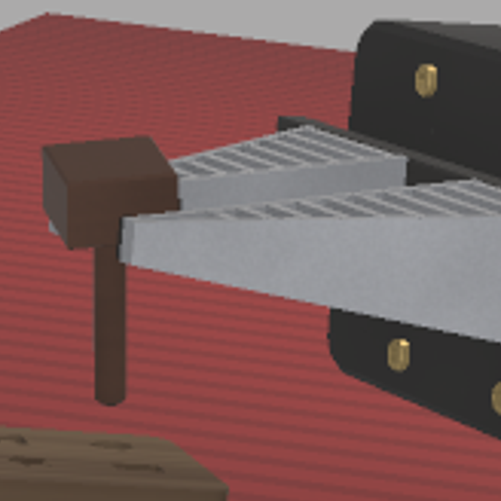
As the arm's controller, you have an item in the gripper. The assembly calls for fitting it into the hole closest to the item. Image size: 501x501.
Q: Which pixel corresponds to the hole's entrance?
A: (110, 445)
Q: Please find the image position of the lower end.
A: (110, 401)
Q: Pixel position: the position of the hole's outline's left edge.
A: (89, 442)
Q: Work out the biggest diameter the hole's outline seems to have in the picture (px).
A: 43 px
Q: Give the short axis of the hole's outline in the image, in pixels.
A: 8 px
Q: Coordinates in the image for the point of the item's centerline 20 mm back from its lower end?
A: (110, 278)
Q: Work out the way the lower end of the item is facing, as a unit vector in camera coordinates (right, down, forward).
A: [-0.02, 0.96, 0.27]
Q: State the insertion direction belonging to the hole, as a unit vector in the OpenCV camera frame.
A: [-0.12, 0.99, 0.02]
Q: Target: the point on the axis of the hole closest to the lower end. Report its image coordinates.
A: (116, 401)
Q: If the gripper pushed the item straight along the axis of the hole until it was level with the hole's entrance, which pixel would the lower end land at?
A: (105, 445)
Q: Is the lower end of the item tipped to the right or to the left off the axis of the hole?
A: right
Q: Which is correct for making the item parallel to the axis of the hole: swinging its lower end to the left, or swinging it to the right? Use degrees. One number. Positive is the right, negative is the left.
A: -6
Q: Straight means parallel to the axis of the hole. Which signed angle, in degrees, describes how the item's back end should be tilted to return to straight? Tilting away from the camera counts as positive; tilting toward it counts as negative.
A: +14°
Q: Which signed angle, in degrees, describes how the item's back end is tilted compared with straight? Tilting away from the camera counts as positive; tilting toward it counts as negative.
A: -14°
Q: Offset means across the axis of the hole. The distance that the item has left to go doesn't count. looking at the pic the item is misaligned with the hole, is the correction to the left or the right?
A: to the right
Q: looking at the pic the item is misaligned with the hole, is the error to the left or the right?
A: to the left
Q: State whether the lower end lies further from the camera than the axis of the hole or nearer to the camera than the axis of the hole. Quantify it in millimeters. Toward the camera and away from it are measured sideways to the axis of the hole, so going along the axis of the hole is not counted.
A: Hard to tell from this view: somewhere between 8 mm nearer and 3 mm further. A closer look or another angle would help.
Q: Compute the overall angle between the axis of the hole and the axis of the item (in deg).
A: 16°
